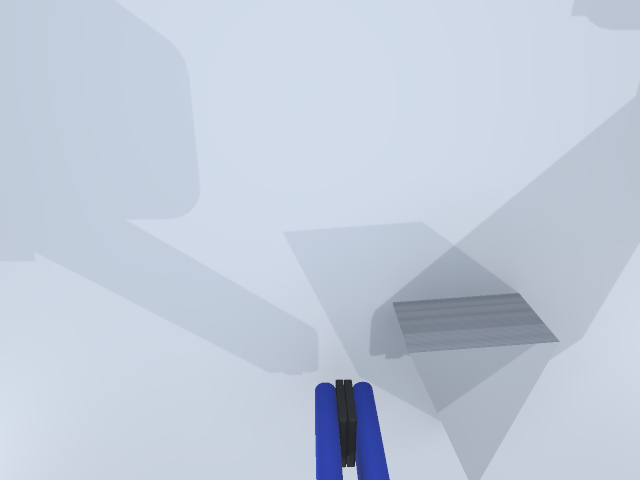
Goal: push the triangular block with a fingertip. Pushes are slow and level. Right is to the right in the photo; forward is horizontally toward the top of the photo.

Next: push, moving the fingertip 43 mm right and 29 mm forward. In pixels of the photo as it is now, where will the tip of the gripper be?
[499, 316]

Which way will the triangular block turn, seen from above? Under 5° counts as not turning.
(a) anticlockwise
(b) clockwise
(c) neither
b
